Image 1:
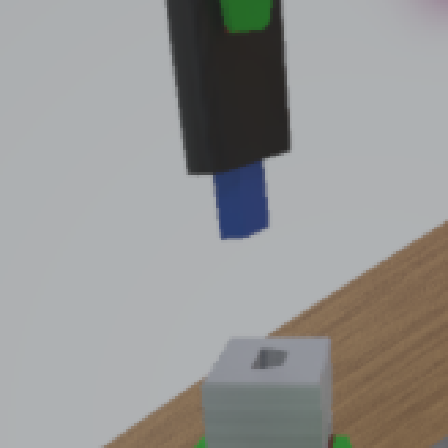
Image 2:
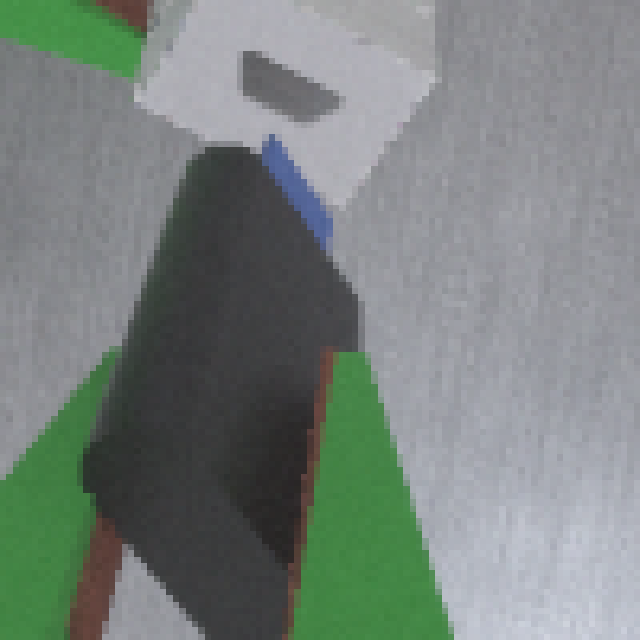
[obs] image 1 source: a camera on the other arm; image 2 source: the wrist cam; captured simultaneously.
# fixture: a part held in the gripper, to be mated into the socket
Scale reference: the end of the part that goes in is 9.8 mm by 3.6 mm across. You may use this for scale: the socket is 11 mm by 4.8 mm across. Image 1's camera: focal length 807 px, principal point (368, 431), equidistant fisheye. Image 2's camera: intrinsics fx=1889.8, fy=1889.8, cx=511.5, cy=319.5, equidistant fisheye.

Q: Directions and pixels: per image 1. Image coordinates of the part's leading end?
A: (248, 231)

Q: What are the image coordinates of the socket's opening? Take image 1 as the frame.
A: (270, 358)

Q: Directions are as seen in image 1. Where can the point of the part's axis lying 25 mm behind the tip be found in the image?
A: (232, 65)

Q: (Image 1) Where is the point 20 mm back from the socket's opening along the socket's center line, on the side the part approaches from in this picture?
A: (266, 231)

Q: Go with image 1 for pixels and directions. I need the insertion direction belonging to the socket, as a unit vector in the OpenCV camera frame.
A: [0.00, 0.92, 0.39]

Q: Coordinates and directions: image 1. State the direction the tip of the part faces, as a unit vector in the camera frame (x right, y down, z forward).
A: [0.06, 0.87, 0.48]

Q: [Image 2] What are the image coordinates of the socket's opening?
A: (283, 91)

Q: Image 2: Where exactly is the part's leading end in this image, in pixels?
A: (287, 186)

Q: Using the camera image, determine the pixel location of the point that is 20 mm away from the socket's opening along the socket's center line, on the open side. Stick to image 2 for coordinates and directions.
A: (275, 210)

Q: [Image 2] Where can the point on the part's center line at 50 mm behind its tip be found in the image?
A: (211, 555)

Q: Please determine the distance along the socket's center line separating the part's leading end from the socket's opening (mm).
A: 20.0 mm

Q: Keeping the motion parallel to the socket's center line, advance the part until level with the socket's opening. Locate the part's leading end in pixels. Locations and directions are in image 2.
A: (294, 69)

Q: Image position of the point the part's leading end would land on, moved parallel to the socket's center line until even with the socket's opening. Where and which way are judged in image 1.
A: (253, 358)

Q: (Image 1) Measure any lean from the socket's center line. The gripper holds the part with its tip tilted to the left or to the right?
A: The tip is tilted to the right.

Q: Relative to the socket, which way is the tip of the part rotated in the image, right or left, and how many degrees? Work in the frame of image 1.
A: Right, 4 degrees

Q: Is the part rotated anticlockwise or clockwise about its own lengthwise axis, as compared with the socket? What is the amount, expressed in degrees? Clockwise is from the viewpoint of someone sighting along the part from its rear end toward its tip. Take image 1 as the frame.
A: Clockwise, 27°

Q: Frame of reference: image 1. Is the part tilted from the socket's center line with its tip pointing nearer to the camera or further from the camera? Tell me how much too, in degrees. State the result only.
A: Further, 6°

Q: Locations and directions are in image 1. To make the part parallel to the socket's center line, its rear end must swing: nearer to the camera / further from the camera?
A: Further
